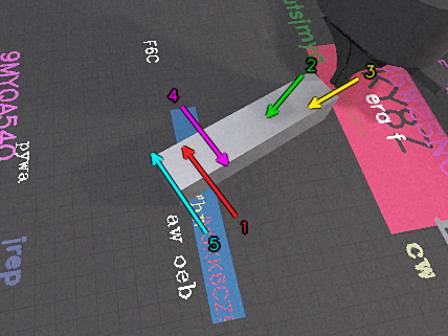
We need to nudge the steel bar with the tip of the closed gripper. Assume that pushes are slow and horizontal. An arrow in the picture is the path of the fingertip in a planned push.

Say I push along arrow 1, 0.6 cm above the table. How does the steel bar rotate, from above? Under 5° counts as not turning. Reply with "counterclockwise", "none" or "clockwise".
clockwise
